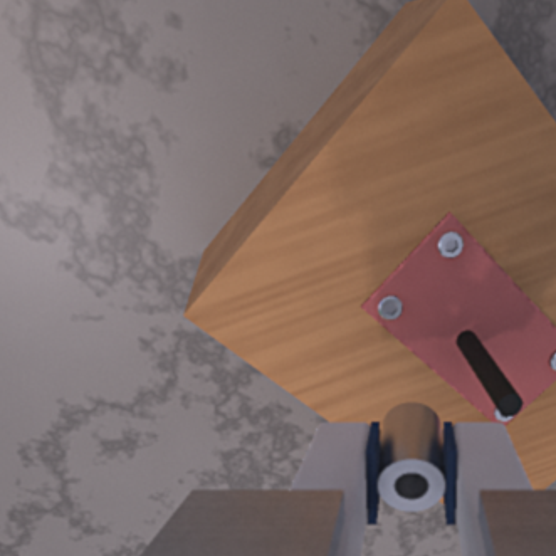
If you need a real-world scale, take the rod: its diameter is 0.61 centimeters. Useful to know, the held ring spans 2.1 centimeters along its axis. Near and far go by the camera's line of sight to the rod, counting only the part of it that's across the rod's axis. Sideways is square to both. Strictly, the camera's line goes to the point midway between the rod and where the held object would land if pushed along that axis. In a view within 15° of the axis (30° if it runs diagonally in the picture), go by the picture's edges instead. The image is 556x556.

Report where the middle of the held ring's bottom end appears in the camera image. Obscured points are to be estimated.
(411, 426)
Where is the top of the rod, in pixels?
(510, 405)
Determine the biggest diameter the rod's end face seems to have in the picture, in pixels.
26 px
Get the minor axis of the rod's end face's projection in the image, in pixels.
21 px
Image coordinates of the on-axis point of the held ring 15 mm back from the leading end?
(411, 467)
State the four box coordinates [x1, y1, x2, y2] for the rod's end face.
[497, 394, 522, 416]
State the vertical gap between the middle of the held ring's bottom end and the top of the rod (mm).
3.8 mm
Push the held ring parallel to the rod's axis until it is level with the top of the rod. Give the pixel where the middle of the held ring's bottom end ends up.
(408, 418)
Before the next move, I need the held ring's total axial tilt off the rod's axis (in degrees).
11 deg
